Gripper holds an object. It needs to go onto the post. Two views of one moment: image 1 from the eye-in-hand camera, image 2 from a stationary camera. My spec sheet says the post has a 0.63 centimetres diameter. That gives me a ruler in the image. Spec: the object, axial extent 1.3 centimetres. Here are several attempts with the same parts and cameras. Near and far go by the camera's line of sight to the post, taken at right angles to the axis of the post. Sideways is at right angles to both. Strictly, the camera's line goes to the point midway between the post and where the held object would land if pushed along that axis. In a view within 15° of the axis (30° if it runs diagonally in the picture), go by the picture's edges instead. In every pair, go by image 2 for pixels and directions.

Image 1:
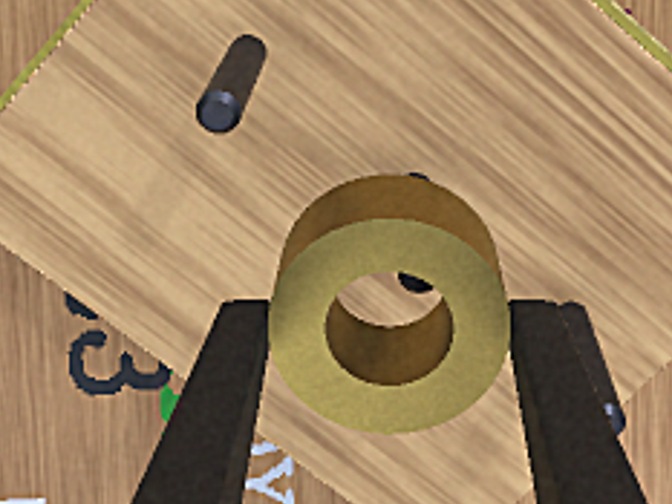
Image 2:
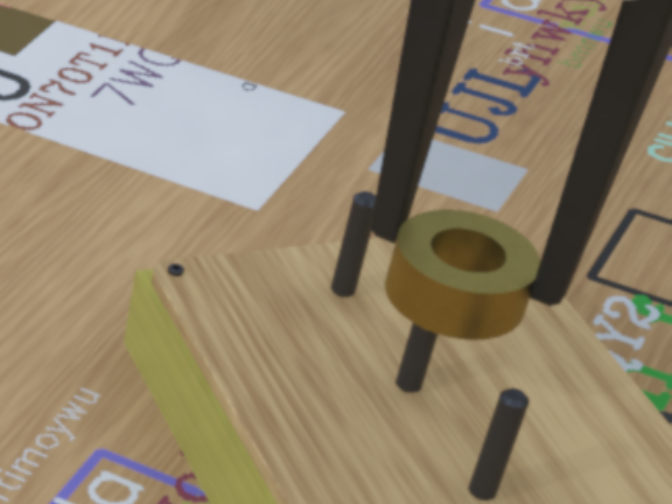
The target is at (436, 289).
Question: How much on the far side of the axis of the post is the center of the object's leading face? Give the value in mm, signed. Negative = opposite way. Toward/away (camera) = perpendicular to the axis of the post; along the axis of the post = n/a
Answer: -1.6
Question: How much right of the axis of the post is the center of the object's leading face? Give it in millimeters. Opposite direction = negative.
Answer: 4.1
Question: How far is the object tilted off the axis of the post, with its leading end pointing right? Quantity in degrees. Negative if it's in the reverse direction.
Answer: 0

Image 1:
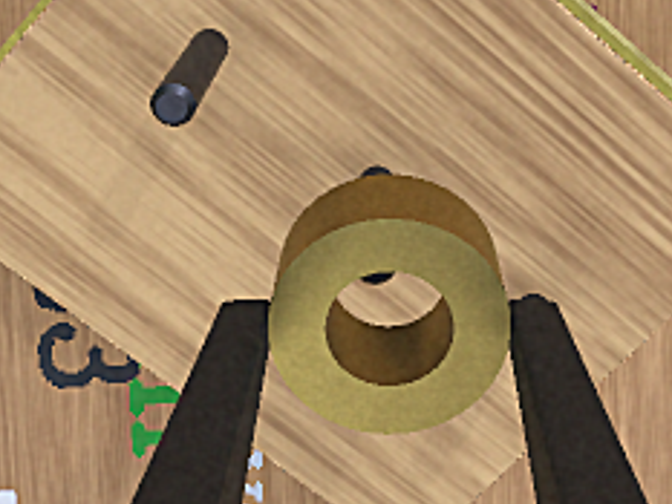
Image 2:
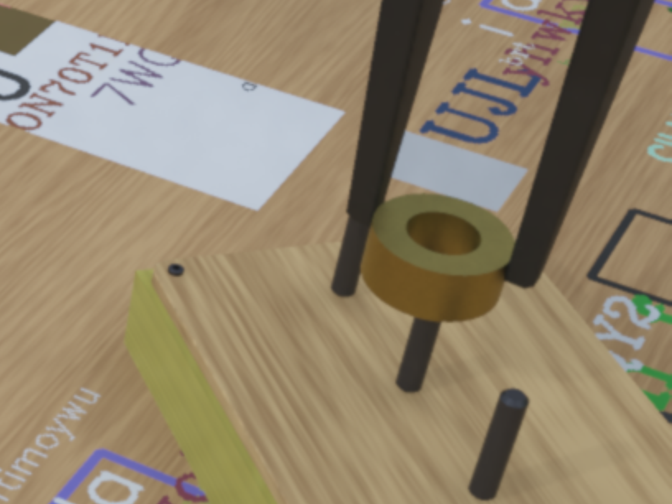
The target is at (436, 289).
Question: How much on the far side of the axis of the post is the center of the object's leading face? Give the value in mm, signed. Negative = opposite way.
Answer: 0.4
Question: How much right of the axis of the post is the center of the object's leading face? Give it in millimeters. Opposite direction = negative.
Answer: -2.0
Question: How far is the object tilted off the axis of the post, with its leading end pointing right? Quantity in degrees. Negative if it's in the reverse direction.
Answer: 0

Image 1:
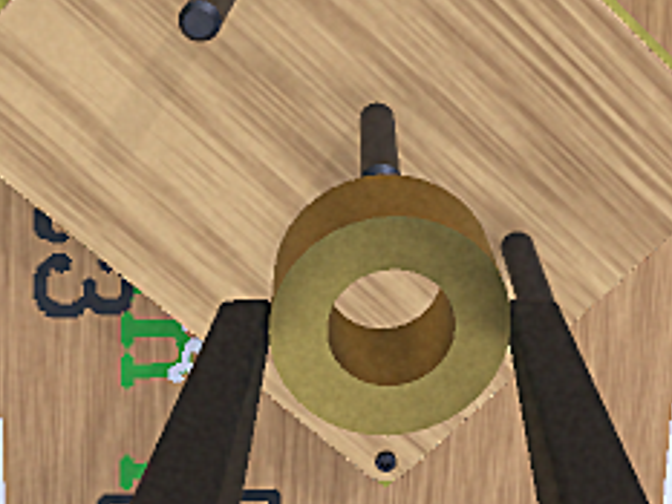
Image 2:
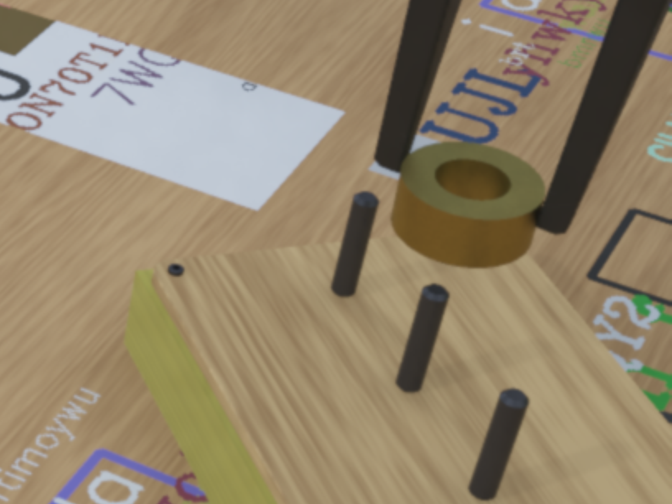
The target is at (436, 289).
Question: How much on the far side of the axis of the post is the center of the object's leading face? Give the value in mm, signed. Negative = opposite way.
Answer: 8.0
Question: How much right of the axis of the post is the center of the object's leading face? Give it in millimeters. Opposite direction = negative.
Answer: 1.2
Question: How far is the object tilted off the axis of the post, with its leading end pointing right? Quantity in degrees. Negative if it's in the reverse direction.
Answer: 3

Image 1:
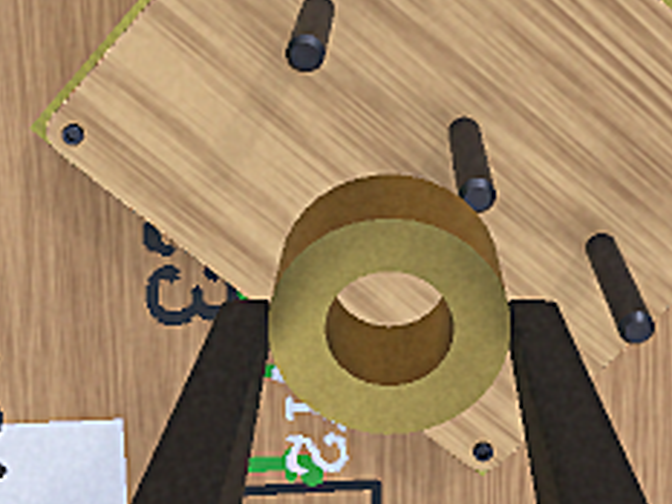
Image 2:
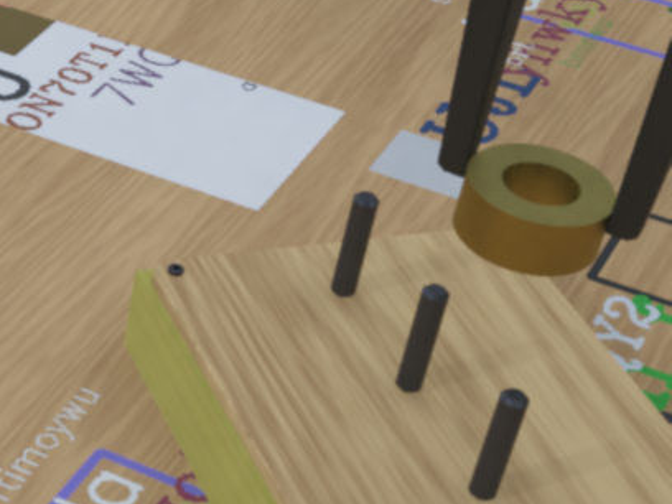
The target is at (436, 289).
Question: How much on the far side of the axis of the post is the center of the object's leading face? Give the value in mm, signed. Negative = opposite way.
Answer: -1.9
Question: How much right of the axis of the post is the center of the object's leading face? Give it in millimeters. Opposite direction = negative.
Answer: 14.4
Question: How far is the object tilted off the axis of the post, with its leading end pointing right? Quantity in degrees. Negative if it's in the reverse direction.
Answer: 0

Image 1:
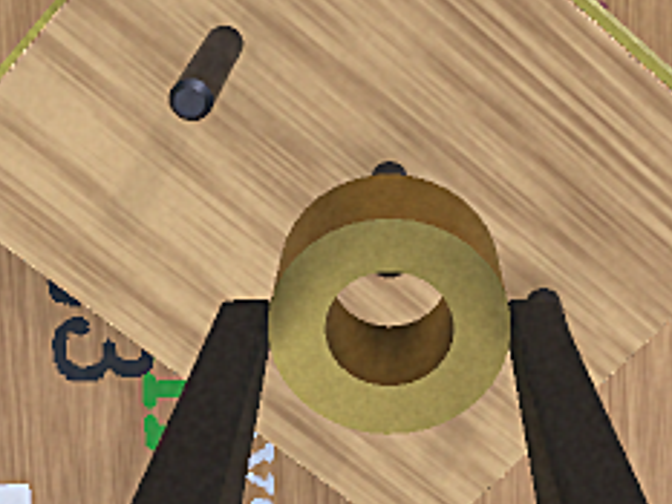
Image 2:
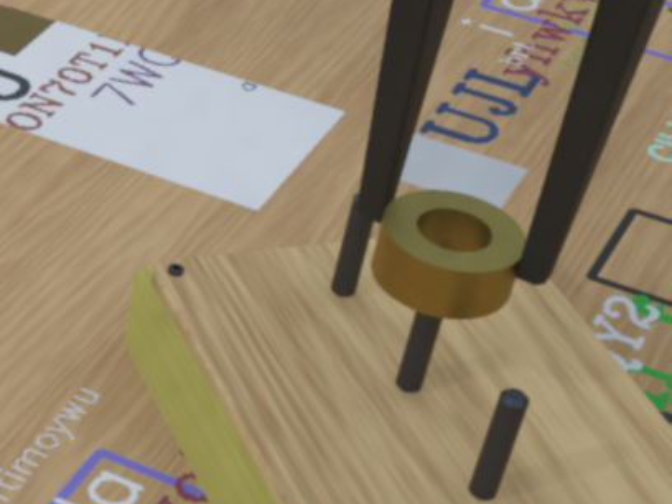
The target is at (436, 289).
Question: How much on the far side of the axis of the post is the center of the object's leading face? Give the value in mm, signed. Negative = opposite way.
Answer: 0.0
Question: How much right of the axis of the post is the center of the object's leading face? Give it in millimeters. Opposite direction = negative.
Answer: 0.0
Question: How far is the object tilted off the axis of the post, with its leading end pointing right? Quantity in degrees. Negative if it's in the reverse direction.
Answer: 0

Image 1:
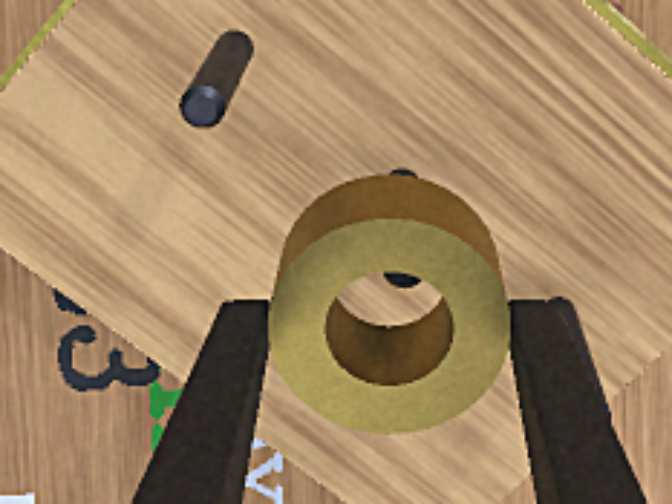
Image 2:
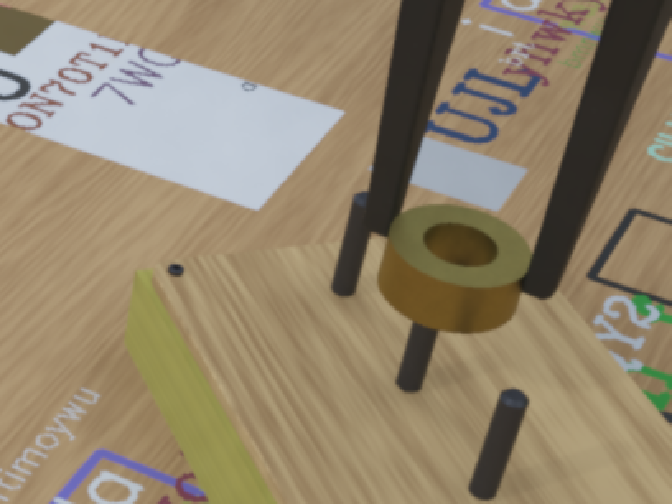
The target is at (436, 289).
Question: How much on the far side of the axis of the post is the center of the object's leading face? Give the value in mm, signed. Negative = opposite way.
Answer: -0.4
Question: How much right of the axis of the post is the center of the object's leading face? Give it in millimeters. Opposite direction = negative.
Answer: 2.1
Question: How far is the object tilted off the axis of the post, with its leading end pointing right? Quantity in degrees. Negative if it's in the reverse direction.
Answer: 0
